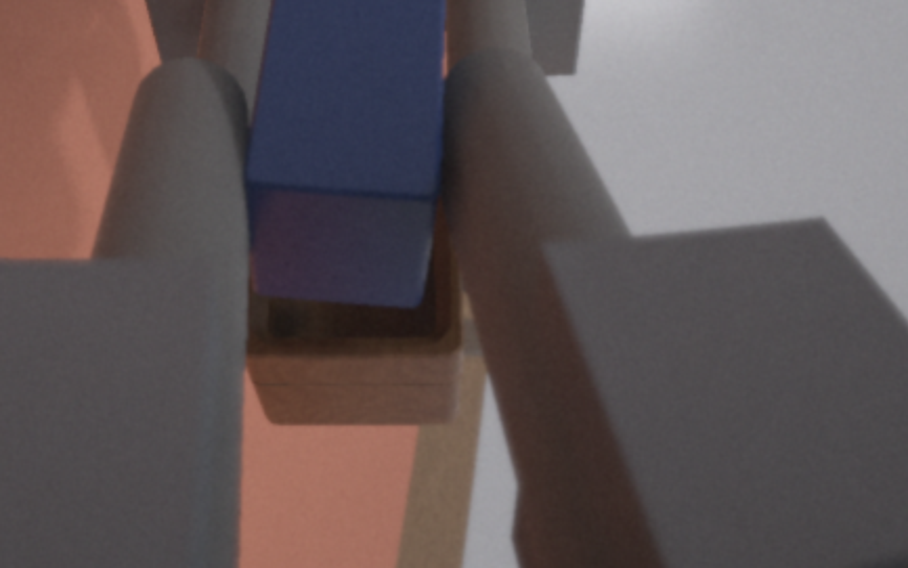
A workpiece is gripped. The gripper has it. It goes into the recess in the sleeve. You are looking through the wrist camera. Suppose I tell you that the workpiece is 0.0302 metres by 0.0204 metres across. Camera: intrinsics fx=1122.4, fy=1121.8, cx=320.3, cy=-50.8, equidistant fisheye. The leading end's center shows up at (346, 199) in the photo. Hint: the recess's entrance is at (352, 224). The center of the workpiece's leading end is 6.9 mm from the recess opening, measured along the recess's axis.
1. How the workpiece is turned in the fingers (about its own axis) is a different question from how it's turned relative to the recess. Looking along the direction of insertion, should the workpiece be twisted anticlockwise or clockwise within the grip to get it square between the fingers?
anticlockwise
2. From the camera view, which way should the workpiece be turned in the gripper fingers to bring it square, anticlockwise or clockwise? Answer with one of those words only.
anticlockwise
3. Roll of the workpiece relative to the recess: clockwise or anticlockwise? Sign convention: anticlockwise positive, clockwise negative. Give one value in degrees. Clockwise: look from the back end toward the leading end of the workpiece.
-3
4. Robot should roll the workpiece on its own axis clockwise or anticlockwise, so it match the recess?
anticlockwise
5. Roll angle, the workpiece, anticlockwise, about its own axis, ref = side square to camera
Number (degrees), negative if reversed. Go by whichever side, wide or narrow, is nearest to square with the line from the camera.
-3
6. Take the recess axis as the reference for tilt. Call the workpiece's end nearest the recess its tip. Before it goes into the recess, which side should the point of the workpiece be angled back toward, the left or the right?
It should be angled back toward the right.
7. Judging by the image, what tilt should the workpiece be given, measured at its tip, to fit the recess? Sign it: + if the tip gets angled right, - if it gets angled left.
5°
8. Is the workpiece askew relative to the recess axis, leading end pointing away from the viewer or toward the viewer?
Toward
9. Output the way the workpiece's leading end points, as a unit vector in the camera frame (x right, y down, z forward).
[0.00, 0.70, 0.71]
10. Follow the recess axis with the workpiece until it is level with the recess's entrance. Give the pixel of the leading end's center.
(349, 224)
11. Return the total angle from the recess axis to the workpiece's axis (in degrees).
5°
